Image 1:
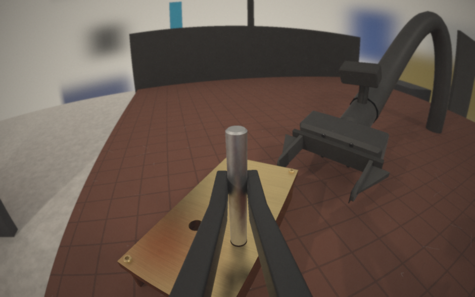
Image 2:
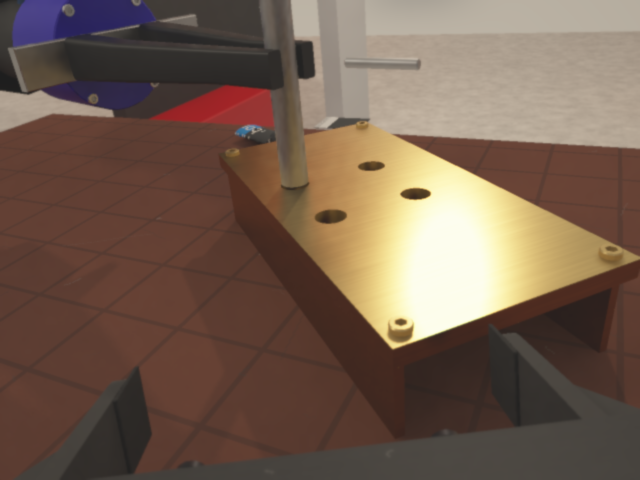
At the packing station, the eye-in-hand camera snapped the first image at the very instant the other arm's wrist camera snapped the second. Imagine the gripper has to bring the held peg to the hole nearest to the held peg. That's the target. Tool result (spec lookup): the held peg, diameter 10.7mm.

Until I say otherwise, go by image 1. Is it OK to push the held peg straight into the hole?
Yes. It's lined up and straight, so push it straight in.
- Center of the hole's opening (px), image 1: [238, 240]
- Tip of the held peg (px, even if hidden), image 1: [238, 240]
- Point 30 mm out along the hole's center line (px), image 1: [238, 207]
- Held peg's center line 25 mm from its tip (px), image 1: [238, 213]
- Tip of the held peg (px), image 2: [295, 184]
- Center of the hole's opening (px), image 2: [295, 184]
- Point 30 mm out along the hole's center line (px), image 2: [286, 109]
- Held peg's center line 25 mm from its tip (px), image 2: [288, 121]
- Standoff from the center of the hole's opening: 0.2 mm
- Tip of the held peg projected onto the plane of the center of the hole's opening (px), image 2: [295, 184]
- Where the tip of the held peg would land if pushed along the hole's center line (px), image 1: [238, 240]
